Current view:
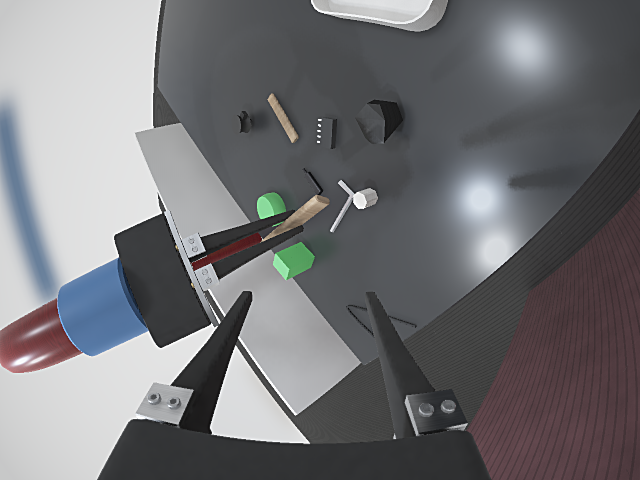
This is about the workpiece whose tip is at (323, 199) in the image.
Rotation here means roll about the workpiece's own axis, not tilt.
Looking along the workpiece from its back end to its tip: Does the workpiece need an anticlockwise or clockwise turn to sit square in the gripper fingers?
clockwise
